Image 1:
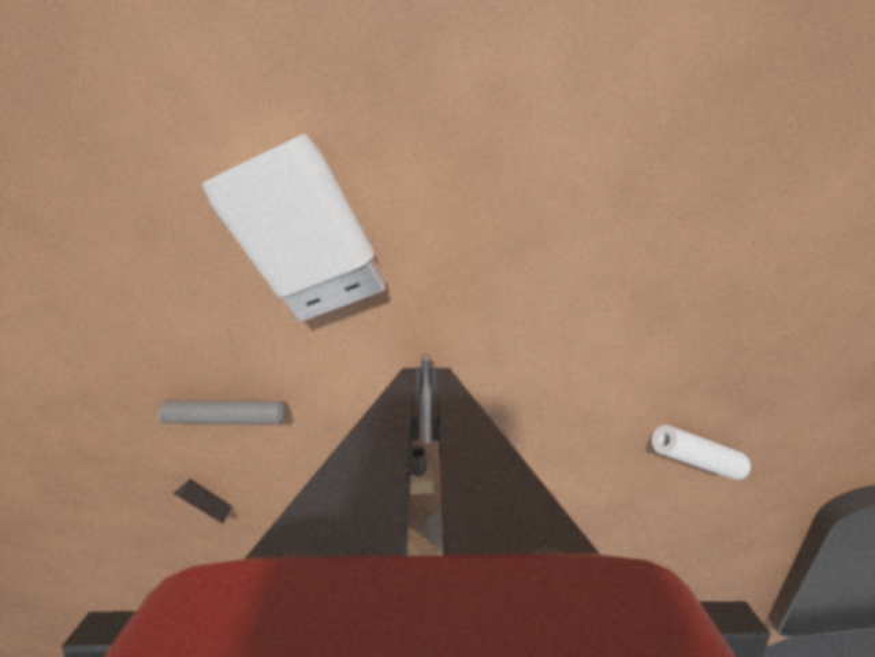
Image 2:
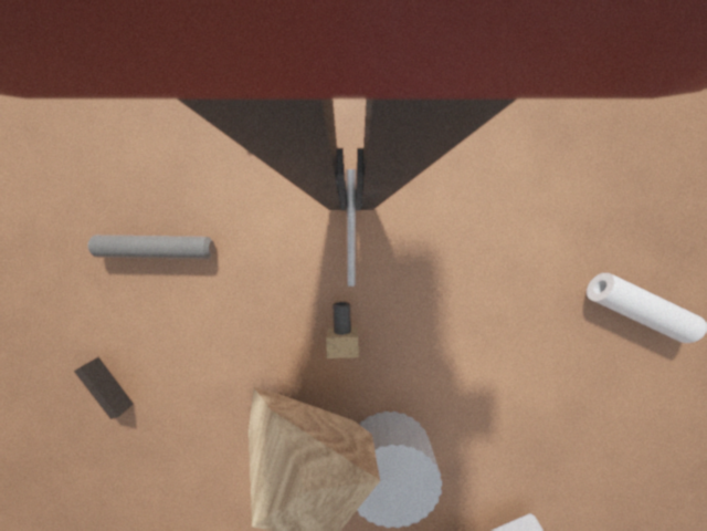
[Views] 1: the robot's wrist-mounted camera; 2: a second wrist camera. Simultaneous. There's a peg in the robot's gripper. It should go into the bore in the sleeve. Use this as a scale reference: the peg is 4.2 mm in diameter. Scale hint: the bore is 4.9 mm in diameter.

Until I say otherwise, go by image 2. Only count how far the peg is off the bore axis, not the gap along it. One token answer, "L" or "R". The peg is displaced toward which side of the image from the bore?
R

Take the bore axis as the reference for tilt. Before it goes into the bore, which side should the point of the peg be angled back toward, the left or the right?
It should be angled back toward the right.

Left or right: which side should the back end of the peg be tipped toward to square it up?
Left
